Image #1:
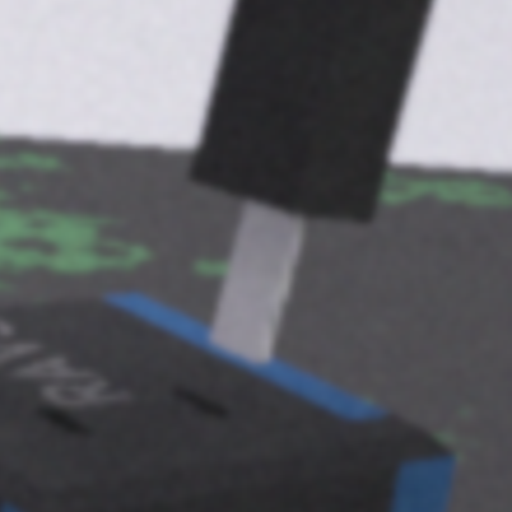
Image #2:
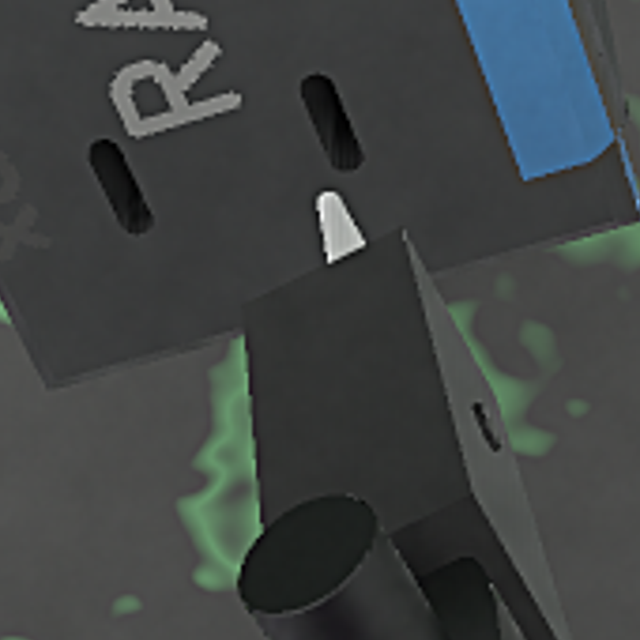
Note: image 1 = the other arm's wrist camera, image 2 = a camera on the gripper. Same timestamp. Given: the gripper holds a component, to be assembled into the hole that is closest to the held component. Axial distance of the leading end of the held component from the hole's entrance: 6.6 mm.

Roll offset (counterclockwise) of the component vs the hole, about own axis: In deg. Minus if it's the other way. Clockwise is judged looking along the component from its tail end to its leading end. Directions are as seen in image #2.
5.8
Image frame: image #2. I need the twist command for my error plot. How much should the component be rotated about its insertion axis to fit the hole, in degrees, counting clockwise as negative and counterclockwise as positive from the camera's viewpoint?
-5.8°
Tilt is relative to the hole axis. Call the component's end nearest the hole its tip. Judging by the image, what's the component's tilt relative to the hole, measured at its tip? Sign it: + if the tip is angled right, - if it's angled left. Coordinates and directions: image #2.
-8.2°
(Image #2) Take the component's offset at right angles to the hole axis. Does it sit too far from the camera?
Yes.
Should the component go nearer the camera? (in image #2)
Yes
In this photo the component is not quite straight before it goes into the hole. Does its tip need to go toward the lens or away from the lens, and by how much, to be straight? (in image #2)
Toward the lens, 3.7°
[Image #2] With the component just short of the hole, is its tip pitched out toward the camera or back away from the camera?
Back away from the camera
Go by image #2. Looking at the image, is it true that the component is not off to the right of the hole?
No
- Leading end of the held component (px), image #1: (238, 352)
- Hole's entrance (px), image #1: (200, 402)
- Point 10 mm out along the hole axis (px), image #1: (213, 303)
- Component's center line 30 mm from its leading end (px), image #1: (324, 29)
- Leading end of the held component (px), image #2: (346, 231)
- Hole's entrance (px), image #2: (331, 123)
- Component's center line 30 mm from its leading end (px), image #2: (406, 522)
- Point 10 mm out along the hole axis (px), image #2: (323, 199)
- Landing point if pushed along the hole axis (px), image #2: (351, 180)
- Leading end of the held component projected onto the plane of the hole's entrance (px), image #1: (228, 419)
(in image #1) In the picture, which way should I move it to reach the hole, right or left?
left
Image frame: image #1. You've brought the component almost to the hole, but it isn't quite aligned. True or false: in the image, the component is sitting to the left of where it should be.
False
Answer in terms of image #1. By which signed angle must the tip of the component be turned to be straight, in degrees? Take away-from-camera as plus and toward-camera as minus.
+5.7°
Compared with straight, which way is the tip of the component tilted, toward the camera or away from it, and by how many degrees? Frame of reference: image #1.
Toward the camera, 5.7°
